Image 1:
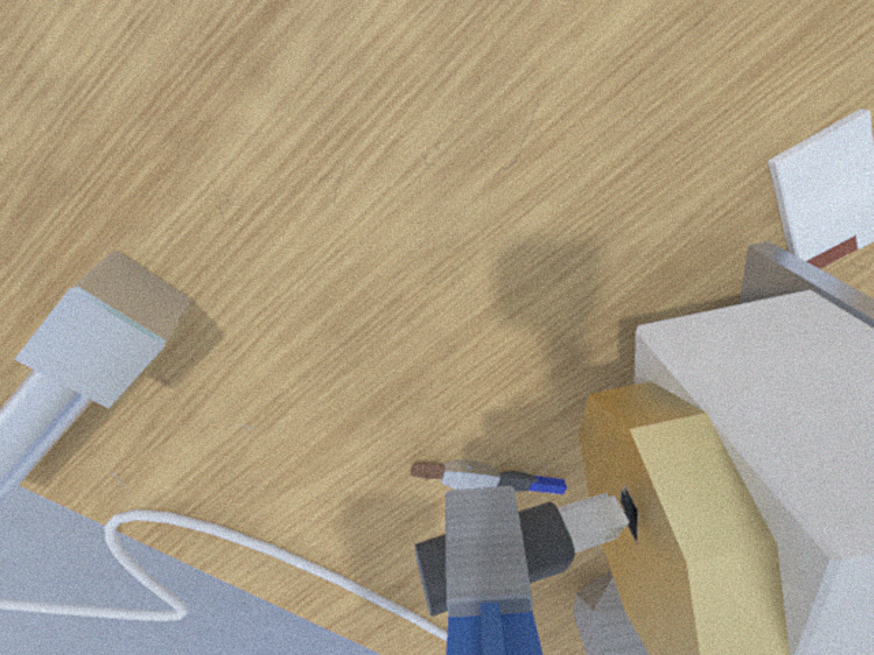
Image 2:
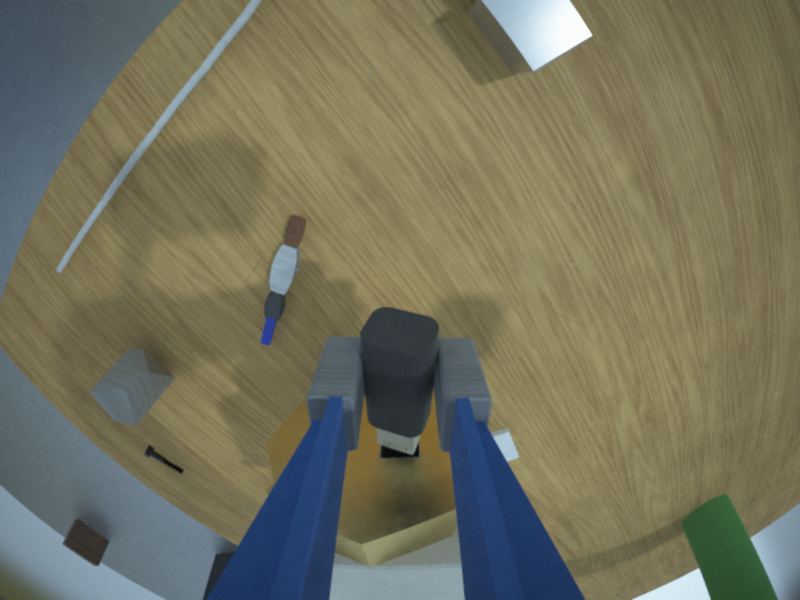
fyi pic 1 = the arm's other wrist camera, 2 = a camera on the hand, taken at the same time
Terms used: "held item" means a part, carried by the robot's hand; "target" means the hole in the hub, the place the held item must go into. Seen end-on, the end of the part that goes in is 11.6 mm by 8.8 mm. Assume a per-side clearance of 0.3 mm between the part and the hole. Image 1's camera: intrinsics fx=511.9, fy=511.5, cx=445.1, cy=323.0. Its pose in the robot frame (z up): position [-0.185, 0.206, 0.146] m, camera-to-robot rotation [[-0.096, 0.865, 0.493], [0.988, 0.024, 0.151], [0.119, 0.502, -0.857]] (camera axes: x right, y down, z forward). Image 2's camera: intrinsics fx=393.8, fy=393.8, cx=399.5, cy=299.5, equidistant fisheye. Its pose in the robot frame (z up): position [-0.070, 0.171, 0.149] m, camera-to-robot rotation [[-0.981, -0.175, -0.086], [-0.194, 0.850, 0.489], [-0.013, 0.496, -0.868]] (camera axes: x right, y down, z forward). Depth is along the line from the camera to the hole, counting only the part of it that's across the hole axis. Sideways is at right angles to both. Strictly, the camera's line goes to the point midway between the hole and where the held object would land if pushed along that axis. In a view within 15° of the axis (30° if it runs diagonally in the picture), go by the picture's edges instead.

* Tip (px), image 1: (615, 517)
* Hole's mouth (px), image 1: (631, 514)
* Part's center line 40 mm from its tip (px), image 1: (458, 568)
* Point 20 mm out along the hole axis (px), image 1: (550, 532)
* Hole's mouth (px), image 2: (399, 448)
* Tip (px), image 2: (398, 441)
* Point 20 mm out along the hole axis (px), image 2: (394, 405)
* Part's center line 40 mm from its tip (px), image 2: (399, 355)
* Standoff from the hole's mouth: 3.7 mm
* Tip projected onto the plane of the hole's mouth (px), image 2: (399, 448)
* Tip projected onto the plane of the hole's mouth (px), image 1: (630, 514)

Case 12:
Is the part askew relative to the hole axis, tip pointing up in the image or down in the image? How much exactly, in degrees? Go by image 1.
Up, 5.1 degrees

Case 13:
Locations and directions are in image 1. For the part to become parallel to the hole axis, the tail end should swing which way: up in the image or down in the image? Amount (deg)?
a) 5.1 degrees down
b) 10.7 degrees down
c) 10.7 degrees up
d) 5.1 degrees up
d

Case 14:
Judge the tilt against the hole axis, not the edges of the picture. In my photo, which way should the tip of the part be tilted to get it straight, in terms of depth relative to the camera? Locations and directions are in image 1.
Toward the camera

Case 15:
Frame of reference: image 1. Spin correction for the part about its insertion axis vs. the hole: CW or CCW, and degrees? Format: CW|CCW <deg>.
CCW 19.6

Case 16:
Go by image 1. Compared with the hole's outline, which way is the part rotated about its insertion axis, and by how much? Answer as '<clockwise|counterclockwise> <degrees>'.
clockwise 19.6
